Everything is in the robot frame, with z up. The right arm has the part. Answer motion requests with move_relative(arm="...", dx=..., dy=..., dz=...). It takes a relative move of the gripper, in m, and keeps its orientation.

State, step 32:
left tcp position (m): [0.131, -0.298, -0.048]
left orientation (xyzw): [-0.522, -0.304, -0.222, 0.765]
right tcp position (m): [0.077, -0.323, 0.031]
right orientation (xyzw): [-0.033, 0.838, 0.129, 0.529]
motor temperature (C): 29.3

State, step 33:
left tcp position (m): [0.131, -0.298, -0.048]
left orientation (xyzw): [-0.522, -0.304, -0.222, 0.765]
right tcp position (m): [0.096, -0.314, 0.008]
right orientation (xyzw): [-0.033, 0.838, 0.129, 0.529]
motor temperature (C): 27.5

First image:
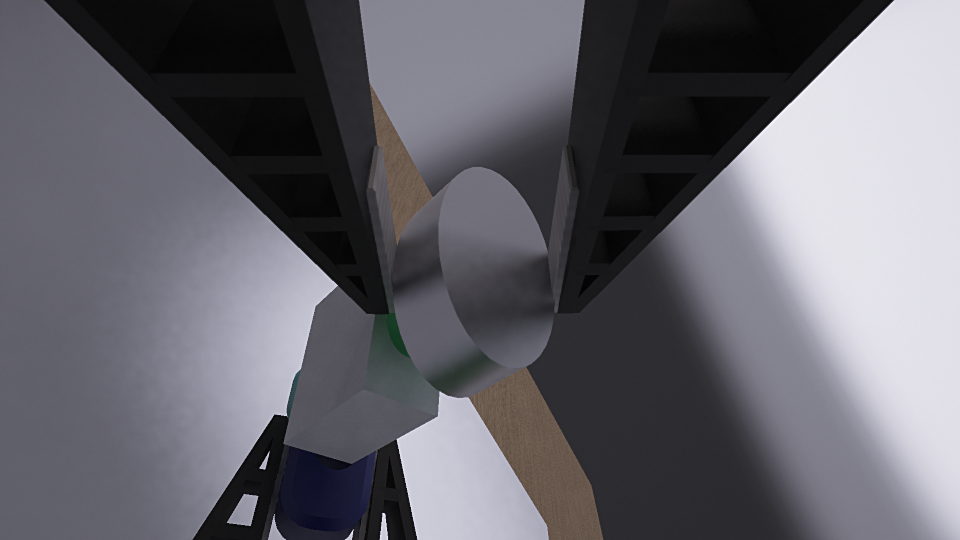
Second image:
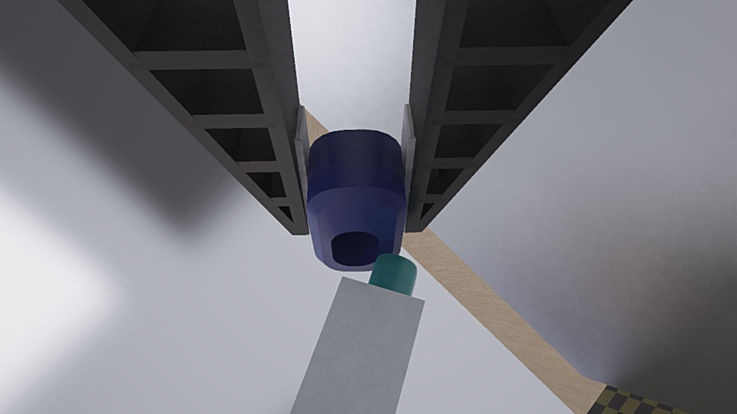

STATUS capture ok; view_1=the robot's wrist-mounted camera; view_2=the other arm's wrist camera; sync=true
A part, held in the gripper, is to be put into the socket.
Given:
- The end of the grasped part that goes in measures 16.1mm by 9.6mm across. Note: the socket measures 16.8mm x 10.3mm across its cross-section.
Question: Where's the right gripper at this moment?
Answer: [0.096, -0.314, 0.008]
